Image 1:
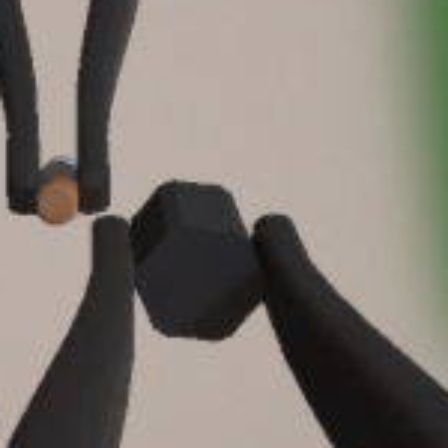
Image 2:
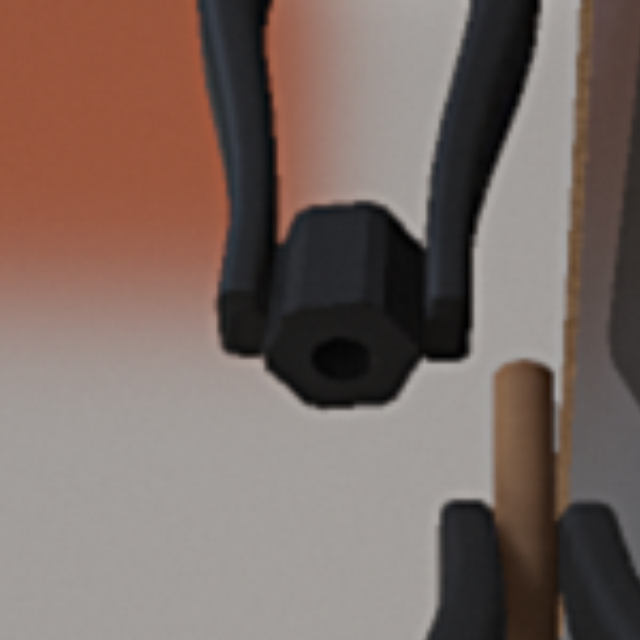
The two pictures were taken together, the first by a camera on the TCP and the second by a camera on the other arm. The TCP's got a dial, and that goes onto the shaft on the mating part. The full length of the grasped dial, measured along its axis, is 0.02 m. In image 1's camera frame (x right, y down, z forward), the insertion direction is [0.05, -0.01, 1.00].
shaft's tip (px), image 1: [55, 204]
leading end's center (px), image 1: [187, 232]
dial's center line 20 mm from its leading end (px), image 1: [199, 285]
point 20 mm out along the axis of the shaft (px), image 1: [52, 212]
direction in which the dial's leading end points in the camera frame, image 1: [0.04, -0.33, 0.94]
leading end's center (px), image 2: [341, 359]
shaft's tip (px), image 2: [523, 370]
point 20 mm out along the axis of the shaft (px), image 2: [522, 230]
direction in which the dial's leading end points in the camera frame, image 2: [-0.07, 0.73, -0.68]
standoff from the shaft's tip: 3.3 mm
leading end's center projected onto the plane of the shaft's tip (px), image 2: [340, 382]
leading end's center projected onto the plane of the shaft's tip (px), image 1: [185, 231]
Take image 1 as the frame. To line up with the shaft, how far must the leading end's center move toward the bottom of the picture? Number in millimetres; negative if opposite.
-4.6
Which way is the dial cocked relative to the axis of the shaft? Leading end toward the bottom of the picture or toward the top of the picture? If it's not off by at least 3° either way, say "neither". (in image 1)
up
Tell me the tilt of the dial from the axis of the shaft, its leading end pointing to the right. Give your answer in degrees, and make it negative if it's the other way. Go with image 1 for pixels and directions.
0
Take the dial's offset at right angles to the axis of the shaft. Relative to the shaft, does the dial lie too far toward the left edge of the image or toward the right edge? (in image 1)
It lies too far toward the right edge.
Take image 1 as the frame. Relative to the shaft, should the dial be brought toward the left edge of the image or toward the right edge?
It should be brought toward the left edge.
